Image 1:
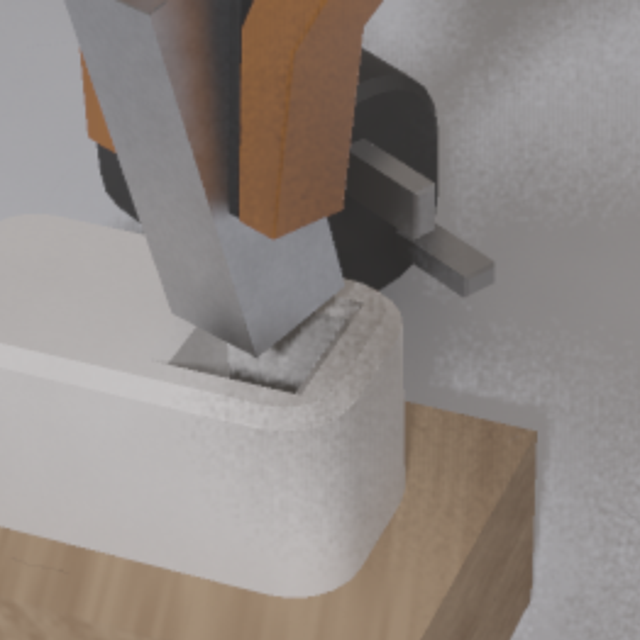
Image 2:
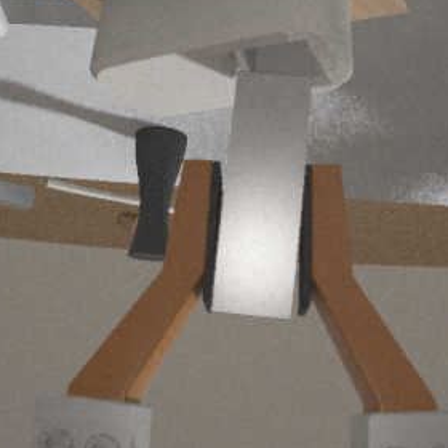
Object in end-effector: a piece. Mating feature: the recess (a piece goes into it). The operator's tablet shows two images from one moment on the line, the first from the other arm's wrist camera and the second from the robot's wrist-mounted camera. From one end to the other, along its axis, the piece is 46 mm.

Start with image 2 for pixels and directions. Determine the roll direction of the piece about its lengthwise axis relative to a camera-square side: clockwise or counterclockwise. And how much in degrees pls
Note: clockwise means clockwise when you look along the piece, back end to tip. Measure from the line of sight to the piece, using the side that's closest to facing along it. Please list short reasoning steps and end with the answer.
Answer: Across its tip, its midline runs from (238, 81) to (309, 87)
Square to the camera, that would run from (238, 81) to (309, 87)
So it's rolled about 0°
Final answer: 0°

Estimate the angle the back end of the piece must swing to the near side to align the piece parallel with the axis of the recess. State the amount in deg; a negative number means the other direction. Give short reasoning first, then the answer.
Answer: If it were straight, the piece would be seen about 62° from end-on
It's seen about 72° from end-on
Its back end leans 72 - 62 = 10° to the far side, so its tip points to the near side
Final answer: +10

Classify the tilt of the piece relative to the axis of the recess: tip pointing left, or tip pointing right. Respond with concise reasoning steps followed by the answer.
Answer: Tip at (274, 84)
30 mm back along its center line: (259, 231)
If it were straight, that would be at (269, 228)
The difference has a component of 10.3 px left
At about 5.26 px/mm, that's 10.3 / 5.26 = 2.0 mm
Its back end leans asin(2.0 / 30) = 4° that way, so its tip points right
Final answer: Right

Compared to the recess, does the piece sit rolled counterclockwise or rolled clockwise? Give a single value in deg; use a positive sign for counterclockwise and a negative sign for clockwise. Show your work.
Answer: Across its tip, its midline runs from (238, 81) to (309, 87)
Matched to the recess, that would run from (242, 85) to (307, 83)
So it's rolled about 23° clockwise
Final answer: -23

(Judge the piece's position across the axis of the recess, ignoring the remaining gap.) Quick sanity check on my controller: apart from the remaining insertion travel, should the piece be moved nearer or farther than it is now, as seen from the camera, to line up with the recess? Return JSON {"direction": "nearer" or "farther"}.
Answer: {"direction": "farther"}

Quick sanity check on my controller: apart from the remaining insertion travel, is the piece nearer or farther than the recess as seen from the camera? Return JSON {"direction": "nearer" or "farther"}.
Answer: {"direction": "nearer"}
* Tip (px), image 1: (258, 300)
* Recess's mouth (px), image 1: (256, 330)
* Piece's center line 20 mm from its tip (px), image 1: (215, 161)
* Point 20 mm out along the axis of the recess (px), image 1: (246, 182)
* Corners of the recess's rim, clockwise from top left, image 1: (222, 280), (346, 307), (292, 384), (164, 354)
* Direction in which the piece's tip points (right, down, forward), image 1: [0.15, 0.65, 0.75]
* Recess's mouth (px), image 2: (275, 70)
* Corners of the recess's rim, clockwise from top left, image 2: (224, 58), (299, 44), (323, 82), (254, 92)
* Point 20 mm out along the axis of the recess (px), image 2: (273, 160)
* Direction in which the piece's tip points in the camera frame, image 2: [0.10, -0.98, 0.15]
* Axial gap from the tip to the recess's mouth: 3.7 mm
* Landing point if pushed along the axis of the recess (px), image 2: (274, 68)
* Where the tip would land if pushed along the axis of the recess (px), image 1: (260, 327)
